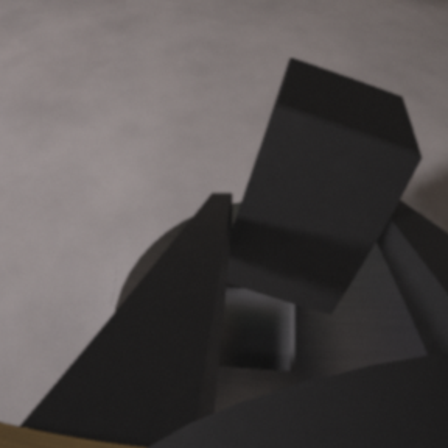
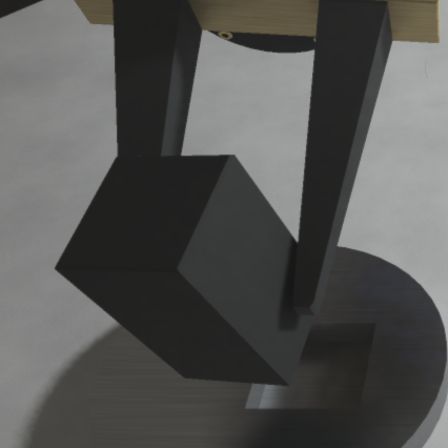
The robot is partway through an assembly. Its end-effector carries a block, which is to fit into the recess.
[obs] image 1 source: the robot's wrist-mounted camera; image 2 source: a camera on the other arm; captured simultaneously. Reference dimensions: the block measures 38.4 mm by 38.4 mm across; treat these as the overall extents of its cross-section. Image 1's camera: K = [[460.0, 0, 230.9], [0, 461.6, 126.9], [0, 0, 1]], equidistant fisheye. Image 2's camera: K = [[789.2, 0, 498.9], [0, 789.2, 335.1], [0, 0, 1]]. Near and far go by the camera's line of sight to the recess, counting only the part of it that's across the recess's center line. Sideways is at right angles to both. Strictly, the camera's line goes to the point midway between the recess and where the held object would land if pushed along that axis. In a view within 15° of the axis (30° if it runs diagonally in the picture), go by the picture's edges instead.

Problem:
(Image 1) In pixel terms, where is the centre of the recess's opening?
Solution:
[242, 319]
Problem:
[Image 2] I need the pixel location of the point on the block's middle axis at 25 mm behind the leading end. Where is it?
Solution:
[217, 288]
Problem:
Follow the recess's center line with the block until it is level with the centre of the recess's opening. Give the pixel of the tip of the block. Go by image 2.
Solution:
[279, 385]
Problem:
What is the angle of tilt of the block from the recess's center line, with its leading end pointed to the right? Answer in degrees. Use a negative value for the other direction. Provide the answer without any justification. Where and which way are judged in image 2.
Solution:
14
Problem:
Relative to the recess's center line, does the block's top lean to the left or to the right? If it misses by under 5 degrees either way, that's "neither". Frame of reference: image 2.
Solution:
left
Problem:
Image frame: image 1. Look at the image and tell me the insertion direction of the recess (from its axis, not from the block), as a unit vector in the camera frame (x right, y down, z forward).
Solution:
[-0.06, 0.77, 0.63]
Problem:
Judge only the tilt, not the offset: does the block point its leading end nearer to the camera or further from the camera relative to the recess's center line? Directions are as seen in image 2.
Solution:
further
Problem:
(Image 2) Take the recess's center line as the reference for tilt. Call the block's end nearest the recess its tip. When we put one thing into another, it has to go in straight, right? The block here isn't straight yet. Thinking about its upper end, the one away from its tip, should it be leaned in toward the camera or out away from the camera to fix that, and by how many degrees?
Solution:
Out away from the camera, 5 degrees.
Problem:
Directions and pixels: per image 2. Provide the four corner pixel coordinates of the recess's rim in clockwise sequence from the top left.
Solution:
[271, 323], [376, 323], [359, 408], [244, 408]
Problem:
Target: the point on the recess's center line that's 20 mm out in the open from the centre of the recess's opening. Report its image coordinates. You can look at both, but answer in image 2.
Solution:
[300, 326]
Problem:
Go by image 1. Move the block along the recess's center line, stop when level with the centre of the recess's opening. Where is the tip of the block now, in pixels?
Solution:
[270, 299]
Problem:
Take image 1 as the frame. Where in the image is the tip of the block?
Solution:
[280, 258]
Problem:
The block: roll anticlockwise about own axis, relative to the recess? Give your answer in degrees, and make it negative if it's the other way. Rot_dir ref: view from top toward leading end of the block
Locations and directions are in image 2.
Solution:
-10
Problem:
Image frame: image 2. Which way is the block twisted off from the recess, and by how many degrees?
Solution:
Clockwise, 10°
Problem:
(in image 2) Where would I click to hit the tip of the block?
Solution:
[257, 331]
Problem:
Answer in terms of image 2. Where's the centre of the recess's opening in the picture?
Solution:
[313, 363]
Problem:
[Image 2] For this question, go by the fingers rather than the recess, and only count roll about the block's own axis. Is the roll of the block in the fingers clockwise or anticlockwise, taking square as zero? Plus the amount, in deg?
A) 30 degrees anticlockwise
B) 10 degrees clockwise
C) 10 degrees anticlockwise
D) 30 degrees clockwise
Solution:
B
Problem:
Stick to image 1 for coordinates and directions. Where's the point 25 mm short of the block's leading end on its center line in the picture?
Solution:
[305, 203]
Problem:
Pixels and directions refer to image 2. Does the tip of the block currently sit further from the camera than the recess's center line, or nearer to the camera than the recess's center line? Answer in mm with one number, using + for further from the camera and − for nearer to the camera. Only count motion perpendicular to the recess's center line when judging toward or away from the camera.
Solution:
-4
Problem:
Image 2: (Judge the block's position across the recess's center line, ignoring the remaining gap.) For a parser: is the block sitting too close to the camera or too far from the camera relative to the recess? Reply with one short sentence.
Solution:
It is too close to the camera.
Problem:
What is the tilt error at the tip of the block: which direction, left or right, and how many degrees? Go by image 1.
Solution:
Left, 8°
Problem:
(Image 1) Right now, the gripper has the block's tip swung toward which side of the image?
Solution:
Left
